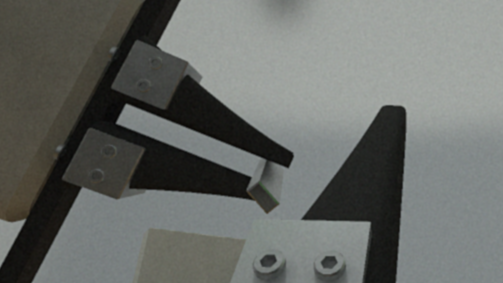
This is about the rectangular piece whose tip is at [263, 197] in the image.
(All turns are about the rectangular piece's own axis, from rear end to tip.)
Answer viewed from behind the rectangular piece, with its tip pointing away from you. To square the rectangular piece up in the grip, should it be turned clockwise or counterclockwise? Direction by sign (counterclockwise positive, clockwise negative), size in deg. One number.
-27.3
